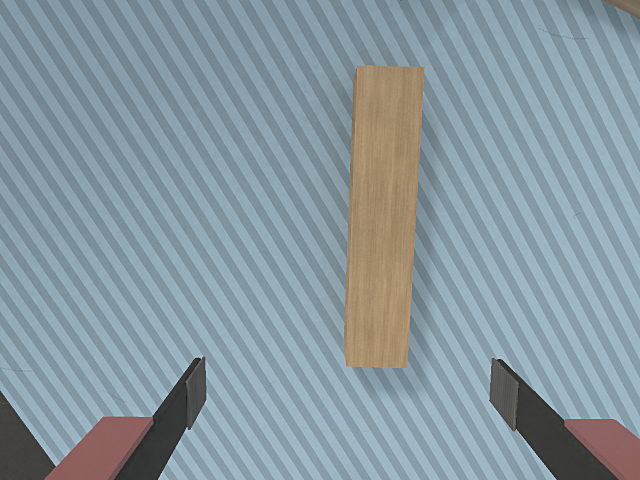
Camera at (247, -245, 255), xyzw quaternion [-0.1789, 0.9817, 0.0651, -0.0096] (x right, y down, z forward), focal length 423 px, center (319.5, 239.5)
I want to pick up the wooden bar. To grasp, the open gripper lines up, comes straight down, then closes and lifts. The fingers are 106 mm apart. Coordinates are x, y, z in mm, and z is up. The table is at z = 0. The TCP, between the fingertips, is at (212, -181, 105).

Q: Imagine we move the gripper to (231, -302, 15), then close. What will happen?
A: It's held firmly, and lifts cleanly.

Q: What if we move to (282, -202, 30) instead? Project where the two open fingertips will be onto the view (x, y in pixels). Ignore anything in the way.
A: (133, 235) and (331, 236)

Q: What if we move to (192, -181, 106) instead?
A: (256, 397) and (540, 398)
